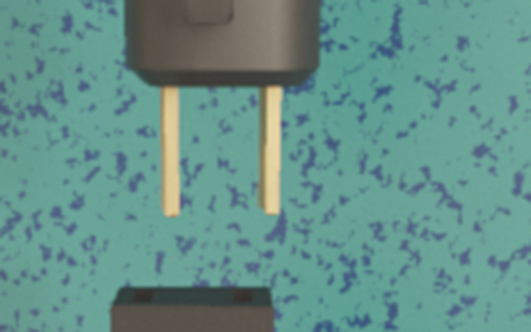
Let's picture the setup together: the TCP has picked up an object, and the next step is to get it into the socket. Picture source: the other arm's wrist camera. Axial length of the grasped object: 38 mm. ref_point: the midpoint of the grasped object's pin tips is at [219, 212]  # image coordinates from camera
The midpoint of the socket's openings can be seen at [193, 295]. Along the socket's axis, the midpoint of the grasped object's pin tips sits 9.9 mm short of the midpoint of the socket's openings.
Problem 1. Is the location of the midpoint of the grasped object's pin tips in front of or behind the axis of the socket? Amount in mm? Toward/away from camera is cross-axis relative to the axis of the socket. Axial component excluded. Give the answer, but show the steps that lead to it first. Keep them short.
Leading end at [219, 212], socket at [193, 295]
Gap along the axis ≈ 9.9 mm
Pushed straight in, it lands at [219, 288]
Its miss has a component of 7.1 px away from the viewer
Scale that way ≈ 1.67 px/mm
Offset = 7.1 / 1.67 = 4.3 mm
Final answer: Behind, 4.3 mm
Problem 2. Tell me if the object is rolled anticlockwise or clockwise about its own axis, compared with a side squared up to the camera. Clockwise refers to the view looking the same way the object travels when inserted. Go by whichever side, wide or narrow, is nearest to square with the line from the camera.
Anticlockwise
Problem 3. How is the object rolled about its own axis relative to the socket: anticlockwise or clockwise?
Anticlockwise
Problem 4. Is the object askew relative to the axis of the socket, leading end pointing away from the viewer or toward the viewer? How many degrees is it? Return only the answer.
0°
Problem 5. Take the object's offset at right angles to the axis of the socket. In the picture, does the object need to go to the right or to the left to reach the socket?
It needs to go to the left.
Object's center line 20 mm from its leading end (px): [219, 49]
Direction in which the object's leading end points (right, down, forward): [0.00, 0.95, 0.32]
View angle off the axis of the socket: 77°
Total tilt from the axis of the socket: 0°
